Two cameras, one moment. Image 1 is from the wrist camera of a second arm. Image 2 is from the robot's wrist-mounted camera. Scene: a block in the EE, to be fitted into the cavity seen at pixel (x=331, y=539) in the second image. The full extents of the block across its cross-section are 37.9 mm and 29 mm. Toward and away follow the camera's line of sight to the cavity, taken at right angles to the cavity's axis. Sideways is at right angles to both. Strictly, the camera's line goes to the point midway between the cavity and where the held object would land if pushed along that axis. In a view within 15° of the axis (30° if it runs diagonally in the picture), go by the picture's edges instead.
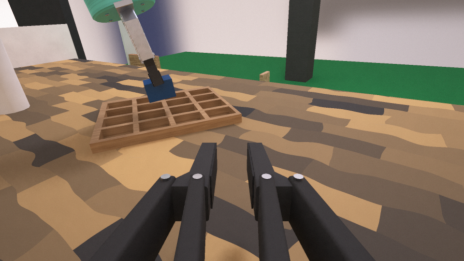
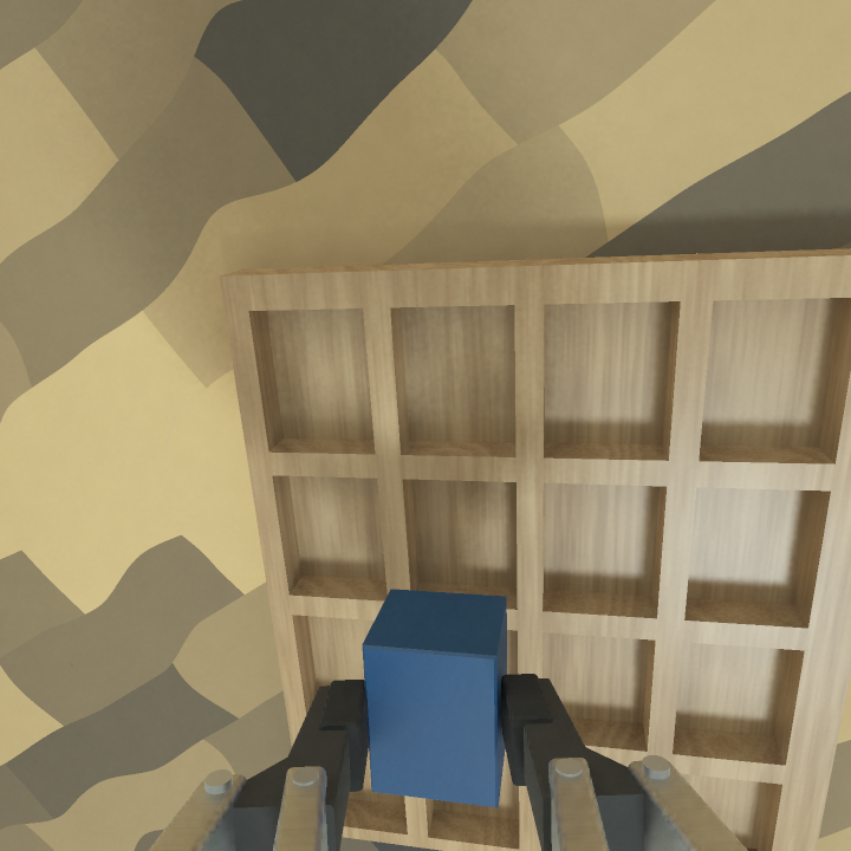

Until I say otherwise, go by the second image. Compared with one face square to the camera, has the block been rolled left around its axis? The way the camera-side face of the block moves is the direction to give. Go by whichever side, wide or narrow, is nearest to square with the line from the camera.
Yes
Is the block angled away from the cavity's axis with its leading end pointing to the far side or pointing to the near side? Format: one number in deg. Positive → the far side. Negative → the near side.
5
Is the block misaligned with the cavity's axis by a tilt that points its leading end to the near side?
No
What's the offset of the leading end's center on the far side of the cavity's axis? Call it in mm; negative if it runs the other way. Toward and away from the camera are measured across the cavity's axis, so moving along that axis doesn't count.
2
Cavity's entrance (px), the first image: x=154, y=124
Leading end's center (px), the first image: x=162, y=96
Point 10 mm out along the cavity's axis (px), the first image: x=152, y=117
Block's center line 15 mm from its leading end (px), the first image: x=159, y=87
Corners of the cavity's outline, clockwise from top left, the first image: x=138, y=122, x=167, y=117, x=171, y=125, x=139, y=131
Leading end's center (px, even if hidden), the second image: x=450, y=659
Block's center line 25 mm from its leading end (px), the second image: x=431, y=724
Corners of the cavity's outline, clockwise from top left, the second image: x=272, y=475, x=377, y=478, x=387, y=601, x=289, y=595
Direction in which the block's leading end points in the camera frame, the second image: [0.20, -0.24, 0.95]
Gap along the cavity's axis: 24 mm
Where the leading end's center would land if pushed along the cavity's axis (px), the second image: x=462, y=603
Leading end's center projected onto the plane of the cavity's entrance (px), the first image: x=164, y=112
